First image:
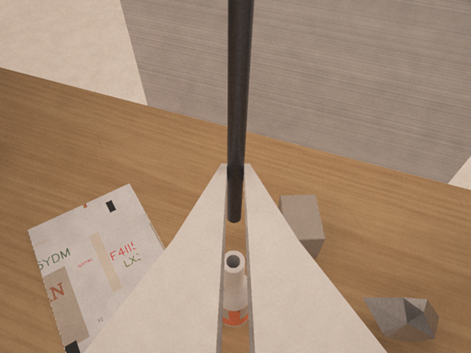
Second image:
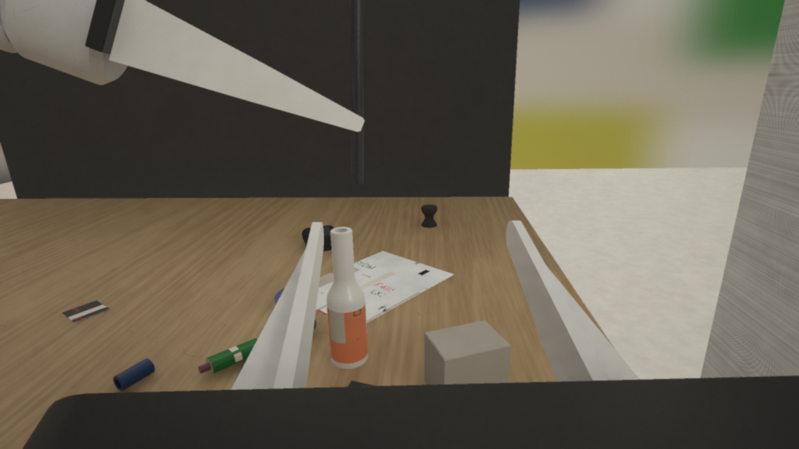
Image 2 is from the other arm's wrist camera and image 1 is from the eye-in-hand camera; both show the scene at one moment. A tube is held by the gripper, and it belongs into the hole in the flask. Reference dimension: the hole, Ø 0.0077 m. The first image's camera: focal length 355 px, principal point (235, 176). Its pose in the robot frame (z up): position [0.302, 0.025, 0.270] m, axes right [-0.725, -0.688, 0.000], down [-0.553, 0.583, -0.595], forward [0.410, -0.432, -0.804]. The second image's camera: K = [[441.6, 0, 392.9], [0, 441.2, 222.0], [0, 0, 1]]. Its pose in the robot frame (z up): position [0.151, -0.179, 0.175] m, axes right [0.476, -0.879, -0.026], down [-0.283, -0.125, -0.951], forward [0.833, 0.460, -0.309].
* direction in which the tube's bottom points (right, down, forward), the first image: [-0.02, 0.63, 0.78]
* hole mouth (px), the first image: (233, 261)
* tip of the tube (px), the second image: (357, 183)
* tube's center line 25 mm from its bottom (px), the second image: (357, 140)
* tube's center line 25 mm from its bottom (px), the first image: (235, 186)
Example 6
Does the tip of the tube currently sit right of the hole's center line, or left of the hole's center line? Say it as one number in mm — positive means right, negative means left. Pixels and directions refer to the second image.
11.2
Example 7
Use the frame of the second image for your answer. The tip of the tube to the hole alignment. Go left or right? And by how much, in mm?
11.2 mm left
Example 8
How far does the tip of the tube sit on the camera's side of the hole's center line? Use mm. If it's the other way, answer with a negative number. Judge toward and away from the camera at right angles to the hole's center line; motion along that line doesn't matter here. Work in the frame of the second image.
-1.2
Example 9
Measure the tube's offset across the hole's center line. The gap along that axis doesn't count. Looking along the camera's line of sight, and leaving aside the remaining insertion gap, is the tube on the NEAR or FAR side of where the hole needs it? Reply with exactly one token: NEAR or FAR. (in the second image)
FAR
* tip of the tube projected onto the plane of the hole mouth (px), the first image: (234, 242)
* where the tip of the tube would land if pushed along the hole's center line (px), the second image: (359, 228)
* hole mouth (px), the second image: (341, 230)
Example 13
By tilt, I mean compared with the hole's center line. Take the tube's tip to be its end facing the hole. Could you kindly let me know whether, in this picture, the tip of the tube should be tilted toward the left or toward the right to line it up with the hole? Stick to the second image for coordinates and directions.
The tip should be tilted toward the right.
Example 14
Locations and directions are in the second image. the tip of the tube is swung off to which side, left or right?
left
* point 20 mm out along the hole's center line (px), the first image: (233, 245)
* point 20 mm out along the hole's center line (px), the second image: (339, 197)
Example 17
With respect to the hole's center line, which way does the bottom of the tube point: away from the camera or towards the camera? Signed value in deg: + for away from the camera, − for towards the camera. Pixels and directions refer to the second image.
1
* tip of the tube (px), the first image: (234, 217)
